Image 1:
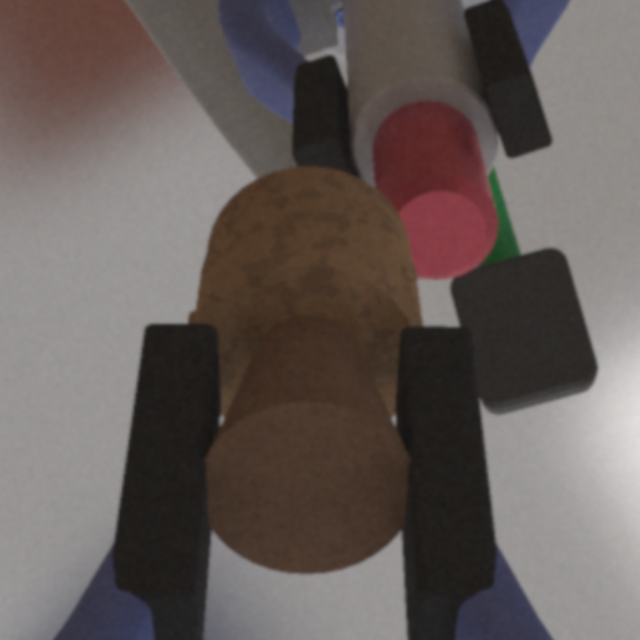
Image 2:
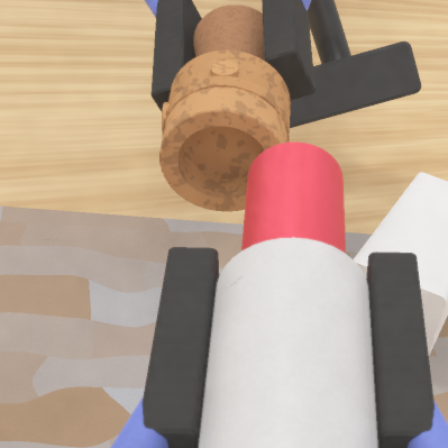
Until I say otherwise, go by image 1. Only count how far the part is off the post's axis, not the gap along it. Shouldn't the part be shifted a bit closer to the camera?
No
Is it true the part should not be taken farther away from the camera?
No
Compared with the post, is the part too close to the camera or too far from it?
Too close
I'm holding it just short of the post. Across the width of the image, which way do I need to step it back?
To the right.
